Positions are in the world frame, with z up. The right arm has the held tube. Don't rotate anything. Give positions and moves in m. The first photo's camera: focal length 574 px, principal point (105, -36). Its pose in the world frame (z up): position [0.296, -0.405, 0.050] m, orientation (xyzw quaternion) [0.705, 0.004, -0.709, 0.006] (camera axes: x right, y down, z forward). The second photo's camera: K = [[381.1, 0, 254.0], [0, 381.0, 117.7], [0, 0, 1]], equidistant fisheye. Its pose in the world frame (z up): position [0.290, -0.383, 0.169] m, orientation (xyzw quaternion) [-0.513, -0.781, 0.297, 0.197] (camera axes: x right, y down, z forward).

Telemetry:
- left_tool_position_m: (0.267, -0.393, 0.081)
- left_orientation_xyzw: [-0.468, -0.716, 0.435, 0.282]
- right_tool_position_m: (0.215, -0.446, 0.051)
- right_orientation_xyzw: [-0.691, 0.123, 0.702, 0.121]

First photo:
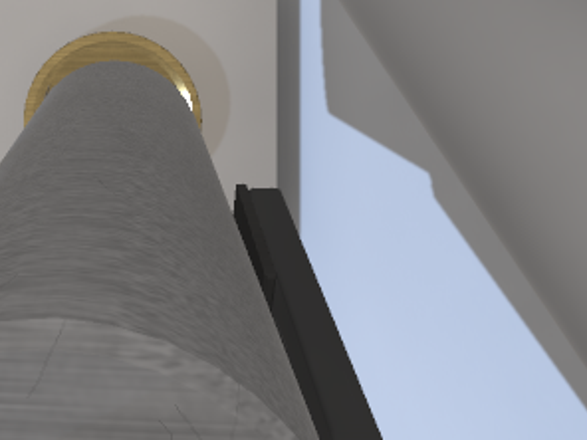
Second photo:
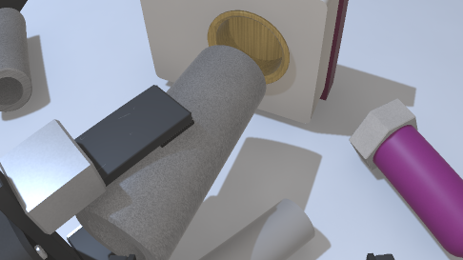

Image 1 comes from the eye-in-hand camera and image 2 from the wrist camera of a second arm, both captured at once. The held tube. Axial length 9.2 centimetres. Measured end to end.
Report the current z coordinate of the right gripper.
0.051 m

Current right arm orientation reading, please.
[-0.691, 0.123, 0.702, 0.121]
